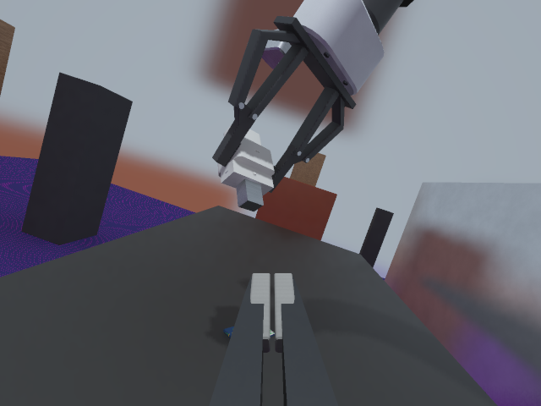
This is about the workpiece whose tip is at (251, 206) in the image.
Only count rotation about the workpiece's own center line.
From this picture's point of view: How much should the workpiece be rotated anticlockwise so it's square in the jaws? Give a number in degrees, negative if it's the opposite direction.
-9
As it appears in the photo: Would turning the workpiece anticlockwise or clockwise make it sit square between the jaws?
Clockwise
